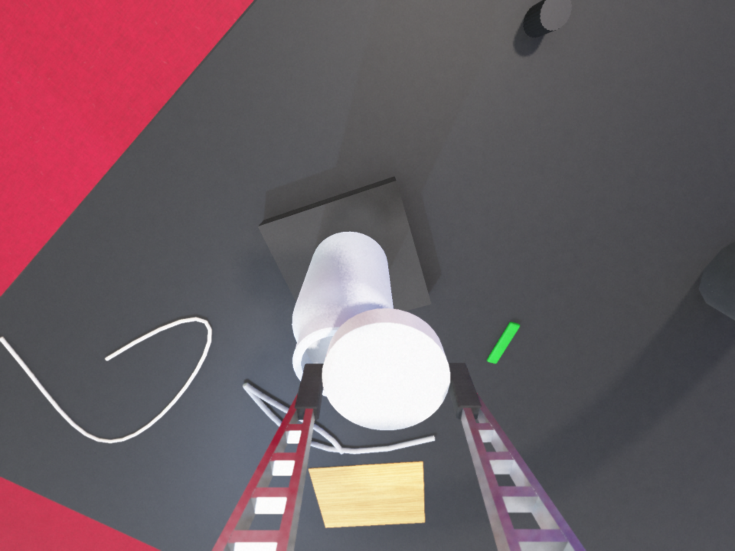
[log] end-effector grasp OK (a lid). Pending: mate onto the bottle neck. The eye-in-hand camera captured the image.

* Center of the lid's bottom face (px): [385, 361]
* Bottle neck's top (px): [339, 366]
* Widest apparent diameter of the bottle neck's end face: 89 px
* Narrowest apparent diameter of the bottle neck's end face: 67 px
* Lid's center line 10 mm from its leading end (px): [385, 374]
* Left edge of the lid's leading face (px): [327, 358]
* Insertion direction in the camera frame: [0.00, -0.46, 0.89]
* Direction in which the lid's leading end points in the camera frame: [0.04, -0.33, 0.94]
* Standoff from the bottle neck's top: 13.5 mm
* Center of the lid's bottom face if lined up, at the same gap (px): [336, 386]
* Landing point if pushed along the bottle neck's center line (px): [383, 342]
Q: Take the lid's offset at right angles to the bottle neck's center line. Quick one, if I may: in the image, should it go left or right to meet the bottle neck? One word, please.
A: left
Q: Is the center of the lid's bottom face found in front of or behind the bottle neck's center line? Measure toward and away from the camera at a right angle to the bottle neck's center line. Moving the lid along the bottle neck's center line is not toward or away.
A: In front
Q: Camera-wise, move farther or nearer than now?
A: Farther
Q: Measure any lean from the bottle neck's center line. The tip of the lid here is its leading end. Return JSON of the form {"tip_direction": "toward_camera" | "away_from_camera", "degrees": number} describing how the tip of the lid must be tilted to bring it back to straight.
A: {"tip_direction": "toward_camera", "degrees": 8}
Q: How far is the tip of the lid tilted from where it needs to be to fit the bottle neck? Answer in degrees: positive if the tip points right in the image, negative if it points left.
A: +2°
